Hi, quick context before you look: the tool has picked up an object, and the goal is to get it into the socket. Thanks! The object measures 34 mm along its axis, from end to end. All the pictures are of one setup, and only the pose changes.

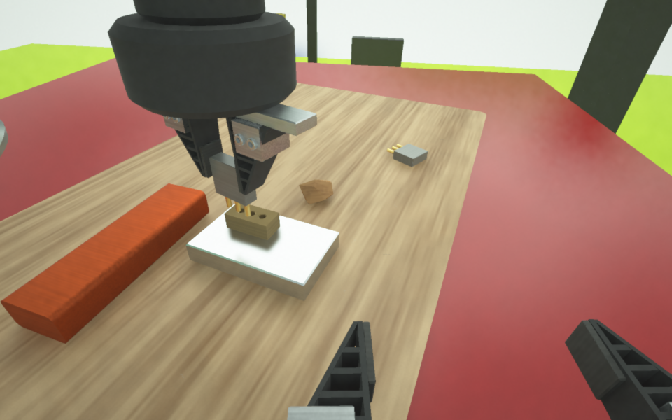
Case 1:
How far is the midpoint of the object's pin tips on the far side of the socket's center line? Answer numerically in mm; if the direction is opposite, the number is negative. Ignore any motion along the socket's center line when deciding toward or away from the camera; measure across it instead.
-9
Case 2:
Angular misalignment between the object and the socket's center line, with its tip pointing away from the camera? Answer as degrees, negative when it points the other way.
0.0
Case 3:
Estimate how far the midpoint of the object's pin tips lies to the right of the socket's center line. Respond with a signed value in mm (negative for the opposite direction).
-8
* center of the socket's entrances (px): (251, 213)
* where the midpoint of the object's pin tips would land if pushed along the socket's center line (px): (240, 223)
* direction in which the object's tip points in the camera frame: [-0.02, 0.82, 0.58]

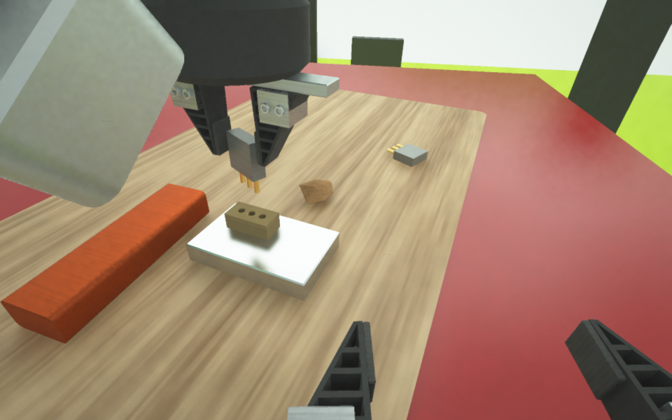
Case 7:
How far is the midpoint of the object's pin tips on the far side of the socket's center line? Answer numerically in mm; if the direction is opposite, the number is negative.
2
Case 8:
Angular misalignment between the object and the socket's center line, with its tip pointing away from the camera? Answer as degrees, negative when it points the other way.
-0.2
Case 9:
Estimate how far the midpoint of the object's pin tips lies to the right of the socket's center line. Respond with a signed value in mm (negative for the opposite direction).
1
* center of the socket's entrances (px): (251, 213)
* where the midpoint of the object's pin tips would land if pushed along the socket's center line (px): (253, 211)
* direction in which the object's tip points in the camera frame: [-0.03, 0.82, 0.57]

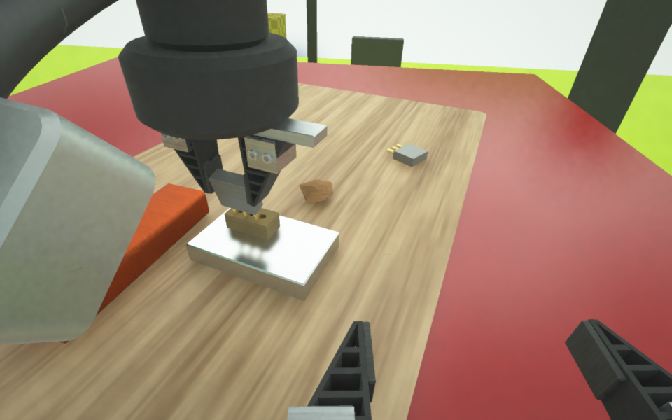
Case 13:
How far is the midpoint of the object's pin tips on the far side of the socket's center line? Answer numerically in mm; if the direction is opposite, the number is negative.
-4
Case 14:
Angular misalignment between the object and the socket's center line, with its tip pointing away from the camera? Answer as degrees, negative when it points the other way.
12.2
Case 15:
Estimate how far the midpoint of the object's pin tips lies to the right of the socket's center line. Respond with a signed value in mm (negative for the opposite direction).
-3
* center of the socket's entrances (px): (251, 213)
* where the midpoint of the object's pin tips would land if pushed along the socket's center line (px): (247, 217)
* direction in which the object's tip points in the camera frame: [0.08, 0.65, 0.76]

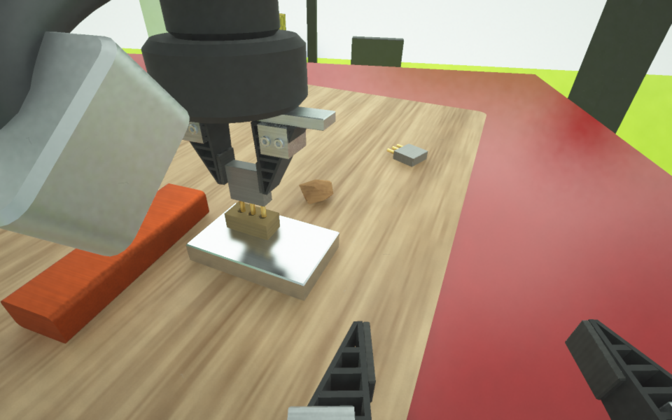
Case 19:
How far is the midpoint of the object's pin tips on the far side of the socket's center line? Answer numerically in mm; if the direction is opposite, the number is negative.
-1
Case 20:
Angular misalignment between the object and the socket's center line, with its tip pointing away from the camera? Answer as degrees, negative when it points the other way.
-3.4
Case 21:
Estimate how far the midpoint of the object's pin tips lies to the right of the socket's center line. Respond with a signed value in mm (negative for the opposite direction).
1
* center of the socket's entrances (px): (251, 213)
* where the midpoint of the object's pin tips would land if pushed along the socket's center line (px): (253, 214)
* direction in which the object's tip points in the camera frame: [0.00, 0.85, 0.53]

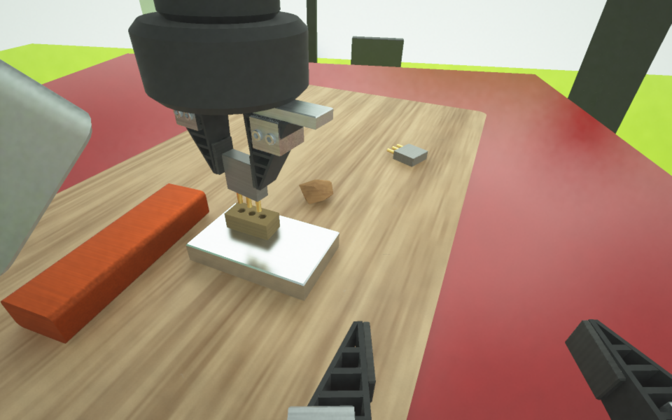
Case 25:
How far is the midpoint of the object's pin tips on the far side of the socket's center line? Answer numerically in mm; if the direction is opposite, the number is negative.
-6
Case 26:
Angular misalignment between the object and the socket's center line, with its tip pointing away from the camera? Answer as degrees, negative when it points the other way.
0.0
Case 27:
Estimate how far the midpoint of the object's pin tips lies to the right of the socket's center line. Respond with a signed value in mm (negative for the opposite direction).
-1
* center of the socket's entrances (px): (251, 213)
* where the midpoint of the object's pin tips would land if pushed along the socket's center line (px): (251, 218)
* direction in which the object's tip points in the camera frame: [-0.02, 0.82, 0.58]

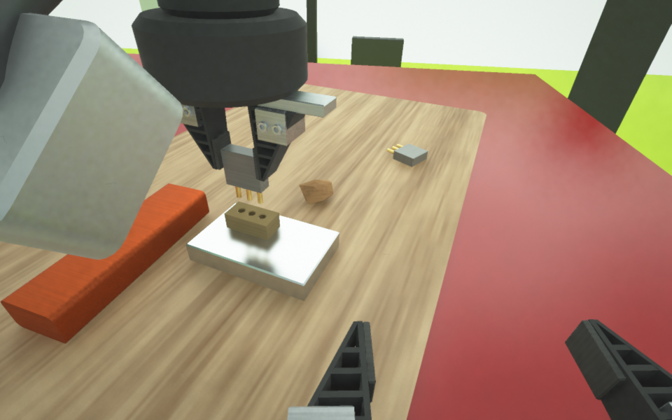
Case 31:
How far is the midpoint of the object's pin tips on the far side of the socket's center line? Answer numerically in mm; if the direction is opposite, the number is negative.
0
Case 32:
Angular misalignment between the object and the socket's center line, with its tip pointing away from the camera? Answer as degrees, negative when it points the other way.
0.0
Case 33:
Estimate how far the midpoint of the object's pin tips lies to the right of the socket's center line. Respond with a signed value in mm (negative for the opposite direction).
0
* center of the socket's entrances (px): (251, 213)
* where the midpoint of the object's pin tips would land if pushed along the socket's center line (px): (251, 213)
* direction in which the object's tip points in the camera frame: [-0.02, 0.82, 0.58]

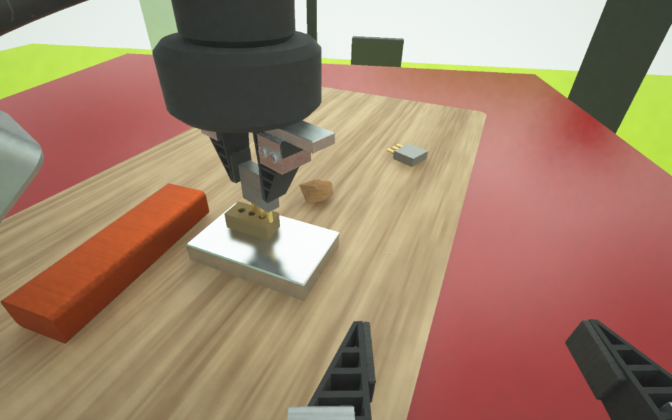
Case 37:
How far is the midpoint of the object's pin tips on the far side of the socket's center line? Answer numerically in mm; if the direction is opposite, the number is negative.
-6
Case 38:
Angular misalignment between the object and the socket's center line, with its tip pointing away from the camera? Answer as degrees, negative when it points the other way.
-2.0
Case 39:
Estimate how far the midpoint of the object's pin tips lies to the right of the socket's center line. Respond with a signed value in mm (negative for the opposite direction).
7
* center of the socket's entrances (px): (251, 213)
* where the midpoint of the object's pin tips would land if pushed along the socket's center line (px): (262, 216)
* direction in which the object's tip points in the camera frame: [-0.02, 0.84, 0.55]

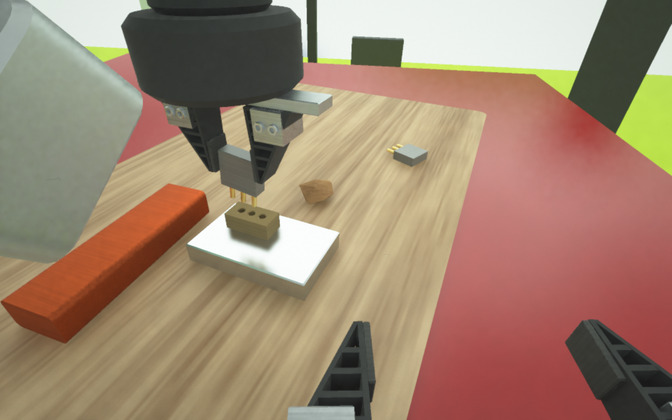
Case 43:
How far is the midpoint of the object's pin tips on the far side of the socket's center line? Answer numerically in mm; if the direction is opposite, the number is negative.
-3
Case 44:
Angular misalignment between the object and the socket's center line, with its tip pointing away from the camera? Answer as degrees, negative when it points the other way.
4.4
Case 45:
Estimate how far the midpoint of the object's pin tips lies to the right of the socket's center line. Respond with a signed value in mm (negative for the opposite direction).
-4
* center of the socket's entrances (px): (251, 213)
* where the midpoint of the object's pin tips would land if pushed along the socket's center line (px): (245, 216)
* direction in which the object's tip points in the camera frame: [-0.12, 0.78, 0.61]
